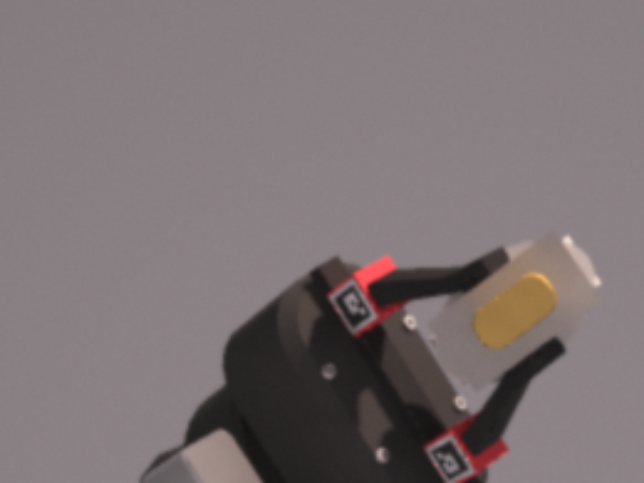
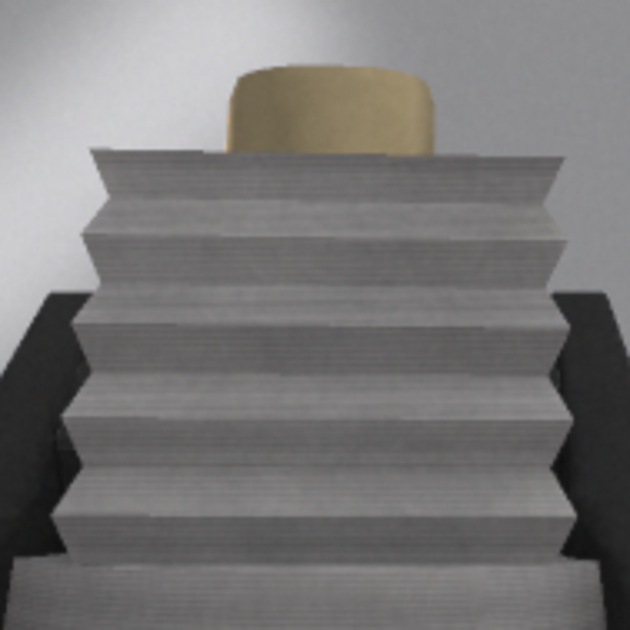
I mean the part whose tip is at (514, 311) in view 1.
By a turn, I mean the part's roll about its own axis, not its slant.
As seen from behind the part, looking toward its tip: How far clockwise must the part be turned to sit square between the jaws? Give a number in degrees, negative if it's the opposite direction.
-4
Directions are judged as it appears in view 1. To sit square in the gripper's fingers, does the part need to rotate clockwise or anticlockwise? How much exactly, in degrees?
4° clockwise
